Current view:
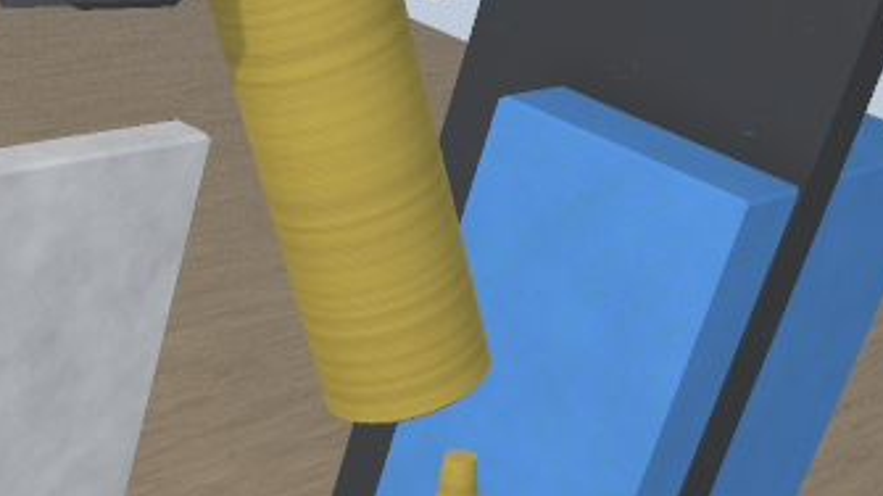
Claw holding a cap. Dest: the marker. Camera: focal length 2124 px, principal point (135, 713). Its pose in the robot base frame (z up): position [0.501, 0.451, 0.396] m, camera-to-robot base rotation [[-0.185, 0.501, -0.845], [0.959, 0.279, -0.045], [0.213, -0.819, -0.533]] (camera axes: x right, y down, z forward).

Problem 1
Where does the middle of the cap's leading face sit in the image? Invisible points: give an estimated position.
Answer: (408, 382)

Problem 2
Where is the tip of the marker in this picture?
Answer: (460, 455)

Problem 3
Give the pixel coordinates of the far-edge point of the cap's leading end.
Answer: (409, 344)

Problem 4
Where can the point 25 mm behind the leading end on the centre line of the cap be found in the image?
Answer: (316, 38)

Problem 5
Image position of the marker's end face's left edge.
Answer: (443, 455)

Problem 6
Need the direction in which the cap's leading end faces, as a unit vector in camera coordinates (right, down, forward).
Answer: [0.30, 0.79, 0.53]

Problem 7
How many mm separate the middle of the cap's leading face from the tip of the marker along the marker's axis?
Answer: 4 mm

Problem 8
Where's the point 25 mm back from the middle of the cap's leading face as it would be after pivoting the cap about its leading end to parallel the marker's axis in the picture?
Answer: (433, 13)

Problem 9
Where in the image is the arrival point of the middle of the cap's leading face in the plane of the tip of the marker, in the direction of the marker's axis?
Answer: (404, 434)

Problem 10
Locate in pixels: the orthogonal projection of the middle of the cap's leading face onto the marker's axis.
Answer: (464, 403)

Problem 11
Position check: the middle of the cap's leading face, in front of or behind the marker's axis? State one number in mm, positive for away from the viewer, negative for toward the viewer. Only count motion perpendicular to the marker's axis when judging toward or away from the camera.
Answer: 3

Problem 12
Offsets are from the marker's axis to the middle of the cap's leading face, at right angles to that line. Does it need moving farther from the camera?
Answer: No.

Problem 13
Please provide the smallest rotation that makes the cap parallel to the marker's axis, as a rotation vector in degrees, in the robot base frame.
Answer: [-17, -6, -2]

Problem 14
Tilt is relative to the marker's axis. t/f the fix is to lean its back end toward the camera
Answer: false

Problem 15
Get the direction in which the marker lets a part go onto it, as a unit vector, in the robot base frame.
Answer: [0.01, 0.22, -0.98]

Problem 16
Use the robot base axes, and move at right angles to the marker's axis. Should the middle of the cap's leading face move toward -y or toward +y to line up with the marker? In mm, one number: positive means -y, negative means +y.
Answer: -4
